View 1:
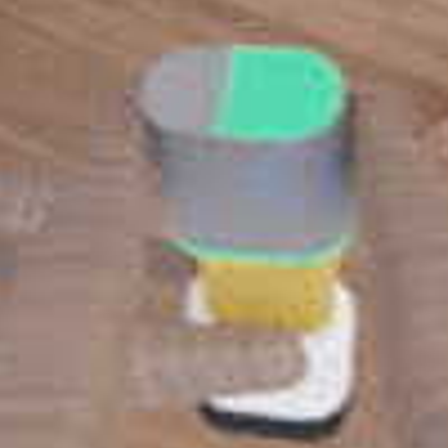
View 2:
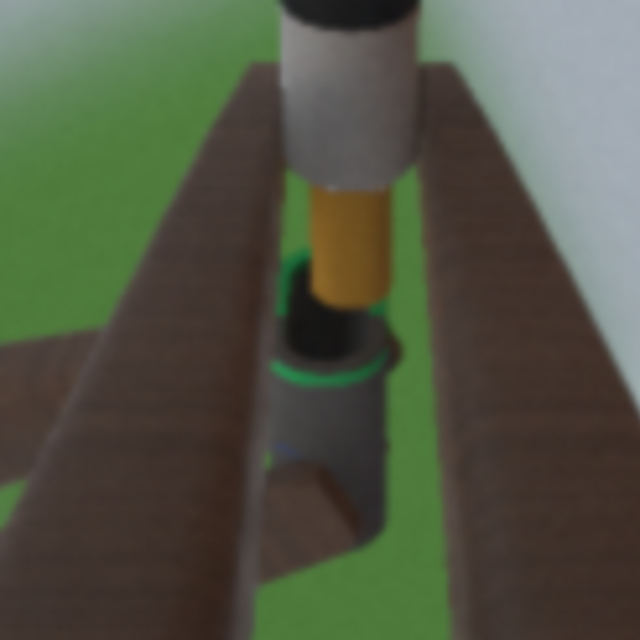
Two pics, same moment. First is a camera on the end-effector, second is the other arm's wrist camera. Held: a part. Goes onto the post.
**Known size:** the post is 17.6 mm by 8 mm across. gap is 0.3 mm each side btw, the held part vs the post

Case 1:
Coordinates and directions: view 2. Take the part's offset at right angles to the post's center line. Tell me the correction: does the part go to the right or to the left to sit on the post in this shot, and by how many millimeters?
To the right, 2.7 millimeters
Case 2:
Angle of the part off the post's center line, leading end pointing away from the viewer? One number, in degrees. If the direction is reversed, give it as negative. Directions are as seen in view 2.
+5
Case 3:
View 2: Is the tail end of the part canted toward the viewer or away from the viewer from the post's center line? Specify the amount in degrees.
Toward, 5°
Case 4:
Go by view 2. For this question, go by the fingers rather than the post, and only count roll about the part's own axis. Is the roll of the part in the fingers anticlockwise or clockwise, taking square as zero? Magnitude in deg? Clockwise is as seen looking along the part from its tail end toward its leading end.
Clockwise, 10°
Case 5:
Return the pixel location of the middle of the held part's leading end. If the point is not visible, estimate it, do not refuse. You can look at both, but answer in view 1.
(262, 220)
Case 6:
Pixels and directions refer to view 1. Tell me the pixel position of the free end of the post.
(268, 237)
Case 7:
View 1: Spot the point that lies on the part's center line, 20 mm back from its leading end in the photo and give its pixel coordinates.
(244, 115)
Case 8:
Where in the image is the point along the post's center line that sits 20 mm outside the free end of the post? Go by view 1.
(266, 141)
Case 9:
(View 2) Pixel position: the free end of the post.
(353, 249)
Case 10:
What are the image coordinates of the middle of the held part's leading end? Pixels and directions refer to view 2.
(327, 305)
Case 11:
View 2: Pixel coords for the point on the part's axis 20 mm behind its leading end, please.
(331, 452)
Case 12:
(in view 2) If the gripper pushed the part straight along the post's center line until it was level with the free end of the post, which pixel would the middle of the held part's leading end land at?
(326, 250)
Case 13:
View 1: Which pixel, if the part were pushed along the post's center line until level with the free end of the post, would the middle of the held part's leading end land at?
(263, 255)
